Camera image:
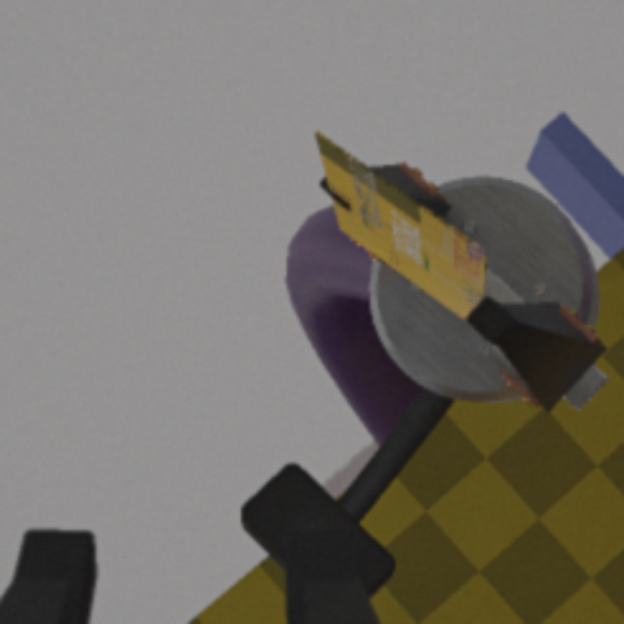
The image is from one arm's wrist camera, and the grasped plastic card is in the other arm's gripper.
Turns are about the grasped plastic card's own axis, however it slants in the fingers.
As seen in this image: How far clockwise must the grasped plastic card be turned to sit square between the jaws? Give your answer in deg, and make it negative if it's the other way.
+7
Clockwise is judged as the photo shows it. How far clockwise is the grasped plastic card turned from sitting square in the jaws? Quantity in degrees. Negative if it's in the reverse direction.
-7
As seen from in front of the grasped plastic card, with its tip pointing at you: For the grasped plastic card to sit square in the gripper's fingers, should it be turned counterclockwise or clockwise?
clockwise
